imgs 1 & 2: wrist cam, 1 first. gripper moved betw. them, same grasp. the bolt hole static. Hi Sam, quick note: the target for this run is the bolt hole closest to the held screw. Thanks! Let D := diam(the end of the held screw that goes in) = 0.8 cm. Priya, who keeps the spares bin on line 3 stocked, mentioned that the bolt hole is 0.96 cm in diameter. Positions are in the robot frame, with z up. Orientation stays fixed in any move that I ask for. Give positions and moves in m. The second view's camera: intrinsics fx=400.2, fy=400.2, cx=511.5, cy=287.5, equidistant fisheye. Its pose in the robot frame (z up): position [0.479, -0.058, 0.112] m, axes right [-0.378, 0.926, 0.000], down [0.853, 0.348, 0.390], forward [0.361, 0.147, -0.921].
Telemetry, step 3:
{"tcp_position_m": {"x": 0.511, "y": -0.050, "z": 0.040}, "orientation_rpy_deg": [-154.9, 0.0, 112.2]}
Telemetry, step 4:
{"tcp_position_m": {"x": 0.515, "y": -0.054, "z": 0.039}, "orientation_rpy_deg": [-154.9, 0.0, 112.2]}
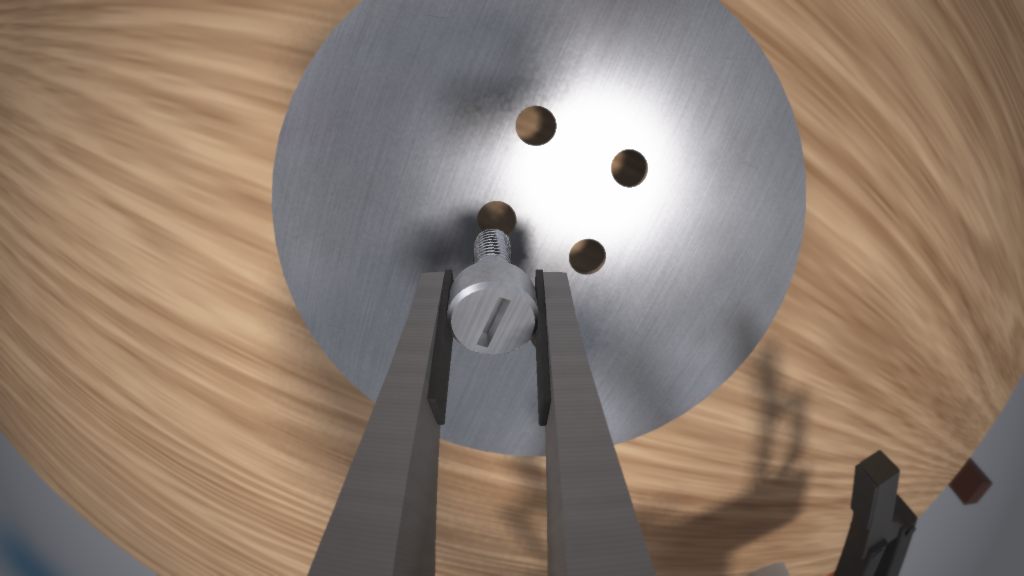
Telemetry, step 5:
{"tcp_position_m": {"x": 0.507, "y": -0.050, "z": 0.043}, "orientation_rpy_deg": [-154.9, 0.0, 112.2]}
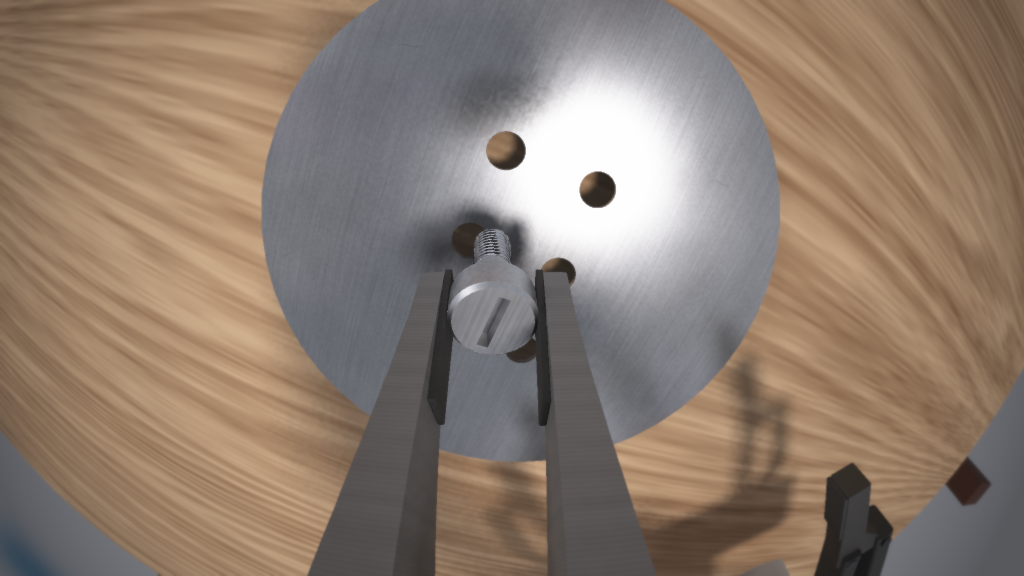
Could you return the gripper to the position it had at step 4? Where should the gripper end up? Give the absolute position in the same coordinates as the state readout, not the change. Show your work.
Now at {"x": 0.507, "y": -0.050, "z": 0.043}
Move by {"x": 0.008, "y": -0.004, "z": -0.004}
x: 0.507 + 0.008 = 0.515
y: -0.050 - 0.004 = -0.054
z: 0.043 - 0.004 = 0.039
Final answer: {"x": 0.515, "y": -0.054, "z": 0.039}
